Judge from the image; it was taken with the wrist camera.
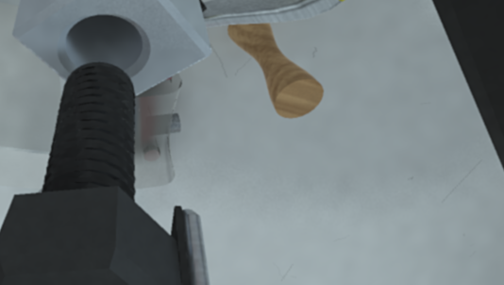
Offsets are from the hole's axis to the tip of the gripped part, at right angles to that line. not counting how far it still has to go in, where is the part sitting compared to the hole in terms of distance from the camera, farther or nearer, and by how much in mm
farther, 10.5 mm
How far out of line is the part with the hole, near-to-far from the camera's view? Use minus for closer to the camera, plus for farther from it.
+10.5 mm
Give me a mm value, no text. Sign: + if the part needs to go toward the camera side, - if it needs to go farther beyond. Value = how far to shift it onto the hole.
10.5
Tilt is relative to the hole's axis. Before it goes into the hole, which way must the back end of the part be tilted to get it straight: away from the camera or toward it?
The back end must be tilted 10° away from the camera.
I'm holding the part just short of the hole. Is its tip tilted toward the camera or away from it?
Away from the camera.
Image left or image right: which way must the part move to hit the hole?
Image right
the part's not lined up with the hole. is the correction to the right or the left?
to the right
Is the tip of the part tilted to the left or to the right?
The tip is tilted to the right.
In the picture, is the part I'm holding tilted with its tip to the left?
No
